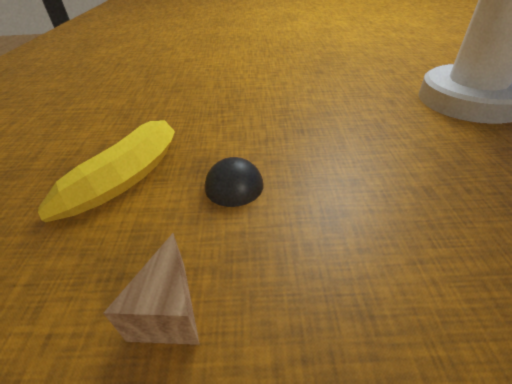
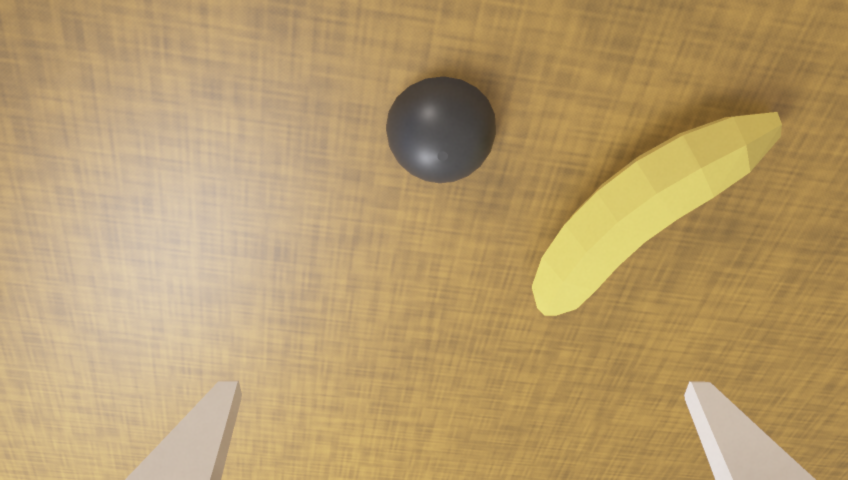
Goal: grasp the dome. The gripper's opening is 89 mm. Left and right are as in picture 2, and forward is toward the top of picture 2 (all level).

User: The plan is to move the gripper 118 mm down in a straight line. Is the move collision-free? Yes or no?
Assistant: Yes
